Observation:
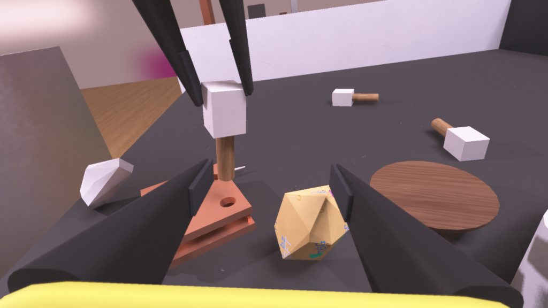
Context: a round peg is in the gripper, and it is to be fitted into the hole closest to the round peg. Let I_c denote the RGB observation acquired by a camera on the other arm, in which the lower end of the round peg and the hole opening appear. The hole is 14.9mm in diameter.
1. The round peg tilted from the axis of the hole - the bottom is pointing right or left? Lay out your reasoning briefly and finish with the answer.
Bottom at [226, 177]
50 mm back along its center line: [224, 124]
If it were straight, that would be at [213, 124]
The difference has a component of 11.0 px right
At about 1.31 px/mm, that's 11.0 / 1.31 = 8.4 mm
Its top leans asin(8.4 / 50) = 10° that way, so its bottom points left
Answer: left
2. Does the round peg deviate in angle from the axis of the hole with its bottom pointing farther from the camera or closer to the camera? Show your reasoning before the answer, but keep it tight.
If it were straight, the round peg would be seen about 59° from end-on
It's seen about 56° from end-on
Its top leans 59 - 56 = 3° closer to the camera, so its bottom points farther from the camera
Answer: farther
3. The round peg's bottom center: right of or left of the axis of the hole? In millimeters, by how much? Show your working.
Bottom at [226, 177], hole at [227, 201]
Gap along the axis ≈ 24.8 mm
Pushed straight in, it lands at [231, 199]
Its miss has a component of 4.5 px right
Scale that way ≈ 1.12 px/mm
Offset = 4.5 / 1.12 = 4.0 mm
Answer: 4.0 mm right
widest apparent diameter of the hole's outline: 17 px
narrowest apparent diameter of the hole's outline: 10 px
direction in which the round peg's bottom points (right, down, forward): [-0.06, 0.87, 0.49]
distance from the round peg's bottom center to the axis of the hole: 4.2 mm
